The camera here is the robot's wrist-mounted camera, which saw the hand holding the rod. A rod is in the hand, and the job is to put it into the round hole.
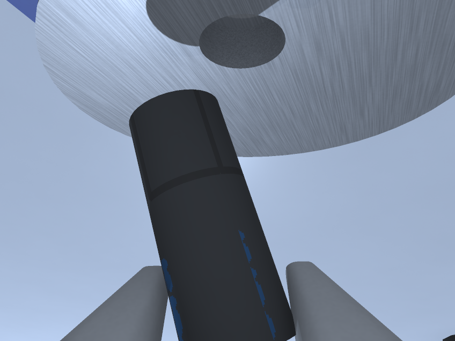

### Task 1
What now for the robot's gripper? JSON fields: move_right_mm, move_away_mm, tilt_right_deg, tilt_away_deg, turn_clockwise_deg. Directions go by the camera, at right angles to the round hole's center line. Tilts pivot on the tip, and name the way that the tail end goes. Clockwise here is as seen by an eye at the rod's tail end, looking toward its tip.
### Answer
{"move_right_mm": 15.8, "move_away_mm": -1.4, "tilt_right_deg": -16, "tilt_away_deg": 2, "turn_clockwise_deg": 0}
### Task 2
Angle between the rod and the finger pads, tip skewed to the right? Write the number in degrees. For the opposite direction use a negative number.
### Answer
-16.4
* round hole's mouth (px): (242, 44)
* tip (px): (175, 115)
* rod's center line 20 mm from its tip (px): (198, 198)
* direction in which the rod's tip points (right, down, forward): [-0.31, -0.87, 0.39]
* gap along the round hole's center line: 19 mm
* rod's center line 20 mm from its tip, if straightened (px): (171, 203)
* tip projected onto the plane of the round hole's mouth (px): (178, 46)
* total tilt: 16.5°
